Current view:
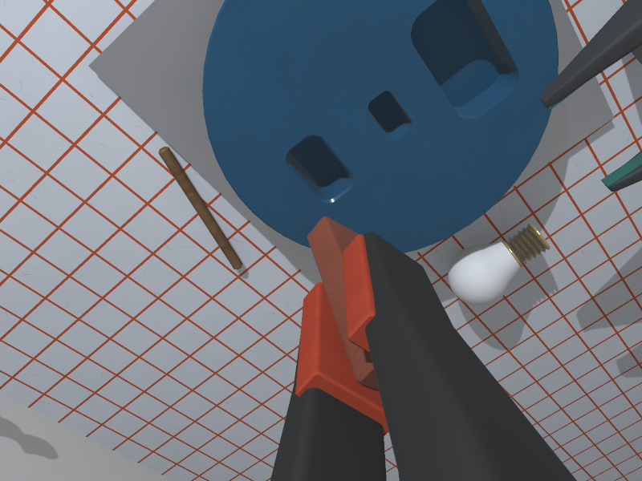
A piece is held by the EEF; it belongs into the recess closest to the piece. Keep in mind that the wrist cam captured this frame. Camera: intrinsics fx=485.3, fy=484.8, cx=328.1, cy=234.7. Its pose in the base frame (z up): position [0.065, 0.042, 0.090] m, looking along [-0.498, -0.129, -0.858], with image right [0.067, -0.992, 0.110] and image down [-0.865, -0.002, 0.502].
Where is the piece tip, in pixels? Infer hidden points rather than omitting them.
[341, 239]

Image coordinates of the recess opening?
[320, 170]

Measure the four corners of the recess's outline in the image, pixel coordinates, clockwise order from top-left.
[283, 157], [314, 132], [356, 182], [326, 204]

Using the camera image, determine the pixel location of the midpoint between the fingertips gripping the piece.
[362, 289]

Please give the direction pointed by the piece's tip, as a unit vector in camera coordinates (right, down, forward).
[-0.23, -0.55, 0.80]

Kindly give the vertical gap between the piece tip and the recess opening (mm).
58 mm

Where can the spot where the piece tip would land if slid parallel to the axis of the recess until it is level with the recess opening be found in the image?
[322, 168]

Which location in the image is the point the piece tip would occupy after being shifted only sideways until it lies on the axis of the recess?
[338, 241]

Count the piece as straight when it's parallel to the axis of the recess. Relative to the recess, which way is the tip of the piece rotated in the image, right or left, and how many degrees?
Left, 6 degrees

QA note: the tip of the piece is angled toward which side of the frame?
Left

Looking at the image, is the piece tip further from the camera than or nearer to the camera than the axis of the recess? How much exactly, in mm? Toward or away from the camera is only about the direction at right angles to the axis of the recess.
nearer, 1 mm

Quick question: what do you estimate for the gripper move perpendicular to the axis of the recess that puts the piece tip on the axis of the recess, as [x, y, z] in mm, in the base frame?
[-0.8, 0.7, 0.0]

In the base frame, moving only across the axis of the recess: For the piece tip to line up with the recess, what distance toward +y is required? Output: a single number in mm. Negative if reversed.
1

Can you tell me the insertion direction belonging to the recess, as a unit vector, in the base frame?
[0.00, 0.00, -1.00]

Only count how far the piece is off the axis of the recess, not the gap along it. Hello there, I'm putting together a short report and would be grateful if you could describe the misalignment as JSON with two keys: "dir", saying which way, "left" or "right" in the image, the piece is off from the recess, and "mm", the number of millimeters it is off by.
{"dir": "right", "mm": 1}

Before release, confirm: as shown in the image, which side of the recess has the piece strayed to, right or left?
Right

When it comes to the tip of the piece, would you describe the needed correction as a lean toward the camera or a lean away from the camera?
Away

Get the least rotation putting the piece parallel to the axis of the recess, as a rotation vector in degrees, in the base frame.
[-7, 3, 0]

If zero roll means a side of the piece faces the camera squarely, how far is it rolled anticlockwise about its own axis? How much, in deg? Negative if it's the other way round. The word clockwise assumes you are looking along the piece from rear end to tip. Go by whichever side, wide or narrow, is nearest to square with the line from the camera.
32

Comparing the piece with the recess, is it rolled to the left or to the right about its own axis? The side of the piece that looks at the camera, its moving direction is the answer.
left

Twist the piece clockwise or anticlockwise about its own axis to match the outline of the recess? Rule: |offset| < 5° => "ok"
clockwise
